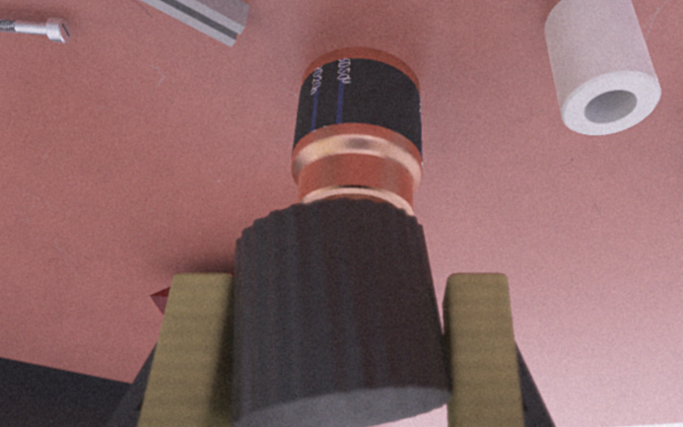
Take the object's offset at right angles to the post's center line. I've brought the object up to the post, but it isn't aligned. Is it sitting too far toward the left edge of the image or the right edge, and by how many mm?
The left edge, 4 mm
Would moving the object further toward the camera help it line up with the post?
No
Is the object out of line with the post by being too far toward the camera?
Yes
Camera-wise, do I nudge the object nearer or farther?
farther
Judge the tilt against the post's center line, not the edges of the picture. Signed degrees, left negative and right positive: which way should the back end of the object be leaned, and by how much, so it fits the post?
-8°
